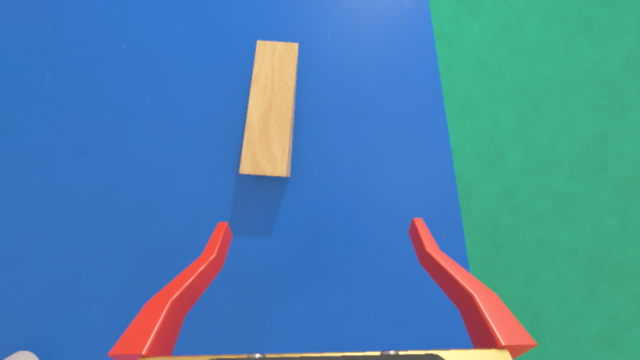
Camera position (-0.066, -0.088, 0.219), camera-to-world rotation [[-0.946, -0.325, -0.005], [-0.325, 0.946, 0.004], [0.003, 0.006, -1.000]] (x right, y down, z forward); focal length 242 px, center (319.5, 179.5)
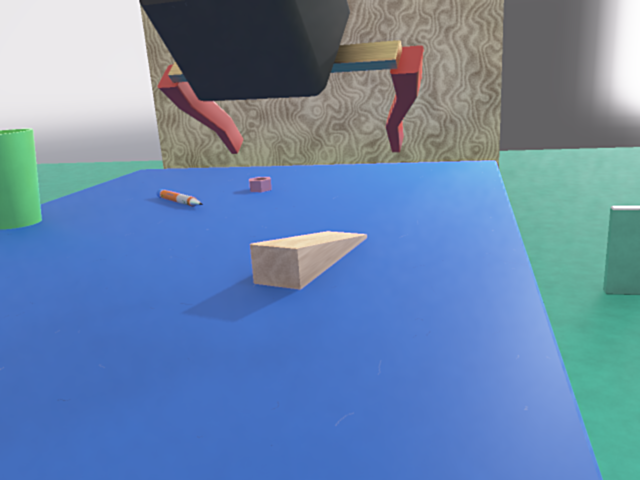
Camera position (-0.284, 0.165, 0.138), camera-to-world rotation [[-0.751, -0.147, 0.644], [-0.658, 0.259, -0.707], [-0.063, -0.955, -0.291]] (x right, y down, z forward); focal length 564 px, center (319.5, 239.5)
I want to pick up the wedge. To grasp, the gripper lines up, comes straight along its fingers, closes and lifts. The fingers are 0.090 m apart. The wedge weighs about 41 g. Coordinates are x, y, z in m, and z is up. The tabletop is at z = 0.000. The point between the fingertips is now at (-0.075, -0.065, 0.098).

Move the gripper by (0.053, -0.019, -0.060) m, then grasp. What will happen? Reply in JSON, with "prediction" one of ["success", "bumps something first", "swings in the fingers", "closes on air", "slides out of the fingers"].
{"prediction": "closes on air"}

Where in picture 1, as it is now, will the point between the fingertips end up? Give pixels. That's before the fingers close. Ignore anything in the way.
(261, 164)

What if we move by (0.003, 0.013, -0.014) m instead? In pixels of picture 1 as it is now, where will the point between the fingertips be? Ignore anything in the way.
(307, 243)

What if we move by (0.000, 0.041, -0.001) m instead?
(294, 303)

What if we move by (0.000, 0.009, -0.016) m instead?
(315, 235)
